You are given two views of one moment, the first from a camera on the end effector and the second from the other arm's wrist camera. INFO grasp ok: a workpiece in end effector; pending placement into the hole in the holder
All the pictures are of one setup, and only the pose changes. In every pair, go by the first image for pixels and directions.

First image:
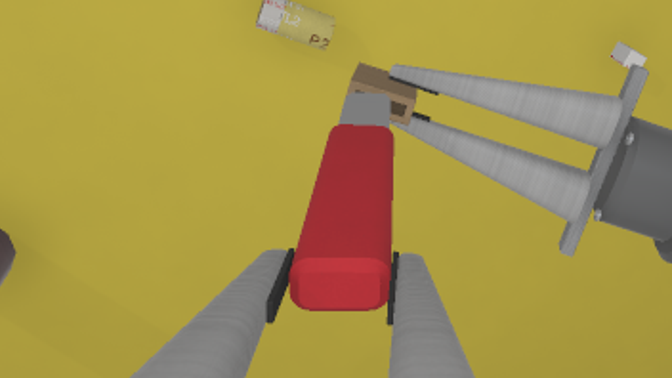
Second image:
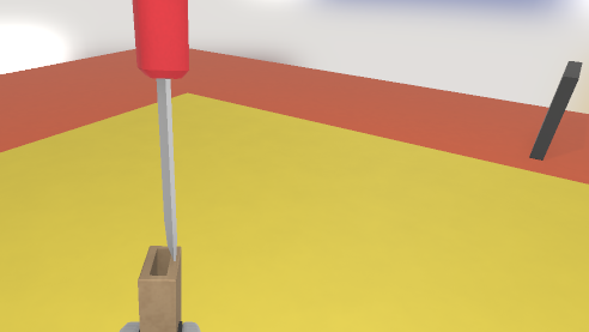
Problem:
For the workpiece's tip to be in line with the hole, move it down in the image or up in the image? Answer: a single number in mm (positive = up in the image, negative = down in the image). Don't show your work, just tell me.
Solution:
-4.1
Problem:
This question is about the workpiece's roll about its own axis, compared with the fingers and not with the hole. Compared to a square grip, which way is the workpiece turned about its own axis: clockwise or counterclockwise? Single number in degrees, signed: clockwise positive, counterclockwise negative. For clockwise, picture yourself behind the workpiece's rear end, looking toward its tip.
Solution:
0.0
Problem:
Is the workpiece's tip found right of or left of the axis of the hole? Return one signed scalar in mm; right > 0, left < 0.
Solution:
-3.7
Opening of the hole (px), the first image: [379, 103]
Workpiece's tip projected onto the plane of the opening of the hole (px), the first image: [369, 93]
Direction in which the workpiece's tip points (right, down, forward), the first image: [-0.14, -0.37, 0.92]

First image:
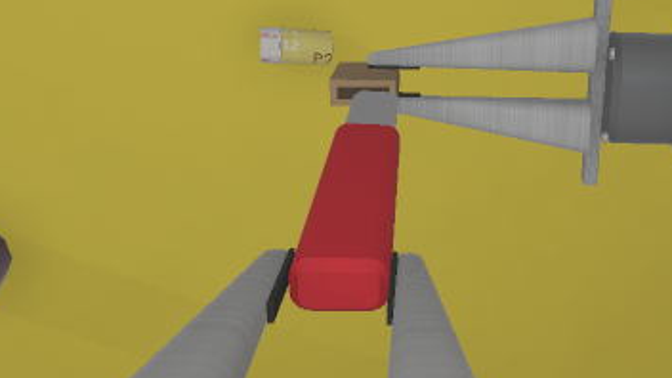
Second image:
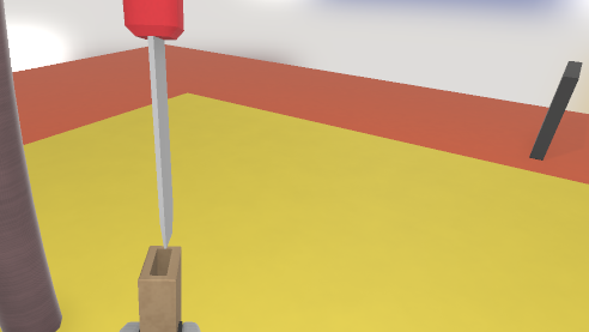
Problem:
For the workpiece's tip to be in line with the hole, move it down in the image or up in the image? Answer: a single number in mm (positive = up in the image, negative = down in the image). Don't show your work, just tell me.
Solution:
-2.5
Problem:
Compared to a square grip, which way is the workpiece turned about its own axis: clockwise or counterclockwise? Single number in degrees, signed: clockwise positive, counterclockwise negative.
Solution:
0.0
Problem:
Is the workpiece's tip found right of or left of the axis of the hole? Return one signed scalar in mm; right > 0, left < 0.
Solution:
6.1
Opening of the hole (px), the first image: [363, 93]
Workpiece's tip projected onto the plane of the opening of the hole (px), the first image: [378, 86]
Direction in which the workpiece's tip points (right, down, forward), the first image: [-0.11, -0.37, 0.92]

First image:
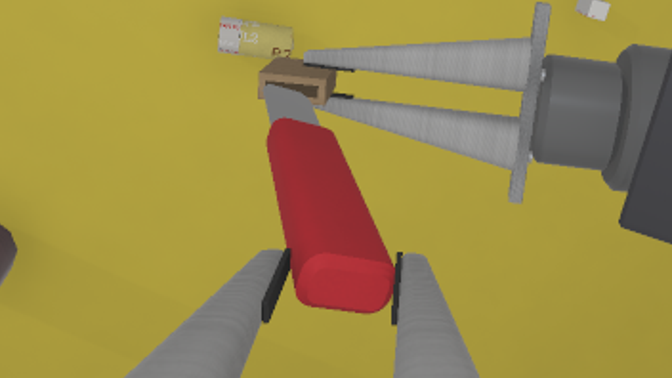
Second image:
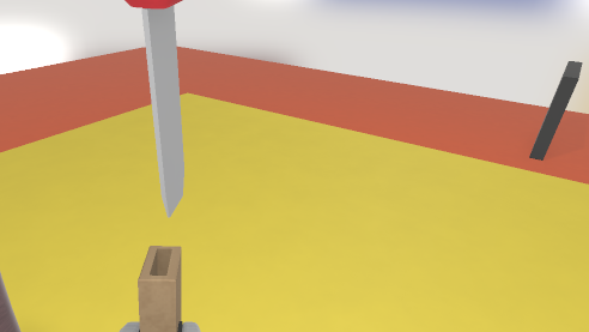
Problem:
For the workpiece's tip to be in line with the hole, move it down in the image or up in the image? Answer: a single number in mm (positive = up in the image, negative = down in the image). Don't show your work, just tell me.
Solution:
-4.3
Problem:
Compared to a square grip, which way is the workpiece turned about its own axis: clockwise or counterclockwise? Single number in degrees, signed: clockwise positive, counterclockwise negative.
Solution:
17.9
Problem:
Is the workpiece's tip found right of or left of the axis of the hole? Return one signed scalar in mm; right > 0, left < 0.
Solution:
1.0
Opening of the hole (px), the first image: [291, 89]
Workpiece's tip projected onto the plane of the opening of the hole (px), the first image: [293, 78]
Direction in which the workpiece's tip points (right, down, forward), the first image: [-0.37, -0.38, 0.85]
